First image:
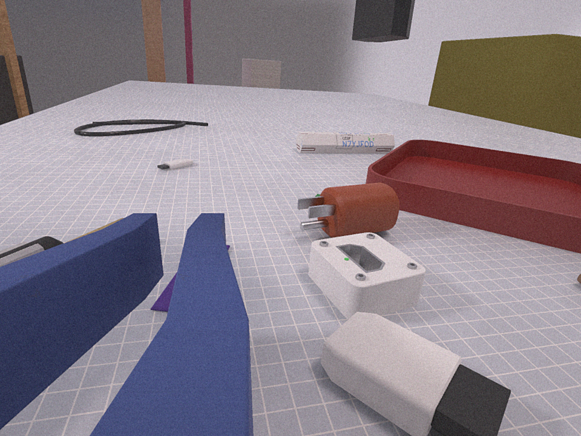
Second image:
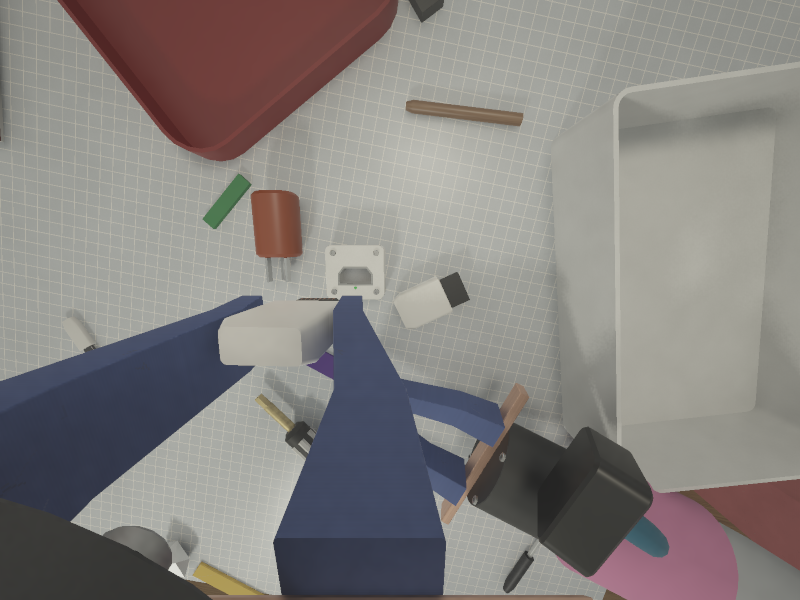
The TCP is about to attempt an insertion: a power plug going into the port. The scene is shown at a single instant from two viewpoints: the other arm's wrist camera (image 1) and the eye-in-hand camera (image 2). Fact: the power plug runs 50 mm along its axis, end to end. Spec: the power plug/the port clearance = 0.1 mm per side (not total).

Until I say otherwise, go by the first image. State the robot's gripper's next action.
Tilt the power plug's rear end 2.9 degrees towards the camera, pivoting on its tip. Shift the power plug 6 mm right and 2 mm away from the camera. Then push it straight in.
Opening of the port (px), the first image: (362, 256)
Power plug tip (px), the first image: (382, 39)
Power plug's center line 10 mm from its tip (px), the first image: (386, 5)
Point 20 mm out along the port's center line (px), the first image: (369, 214)
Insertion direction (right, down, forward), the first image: [-0.07, 0.91, 0.40]
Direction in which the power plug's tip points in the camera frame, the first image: [-0.06, 0.94, 0.35]
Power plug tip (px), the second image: (320, 310)
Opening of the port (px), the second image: (355, 276)
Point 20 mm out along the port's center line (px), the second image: (350, 279)
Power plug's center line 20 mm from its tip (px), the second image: (302, 320)
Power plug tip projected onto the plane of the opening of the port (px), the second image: (352, 284)
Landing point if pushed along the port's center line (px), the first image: (348, 256)
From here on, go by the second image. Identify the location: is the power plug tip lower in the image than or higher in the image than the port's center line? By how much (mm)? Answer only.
6 mm lower
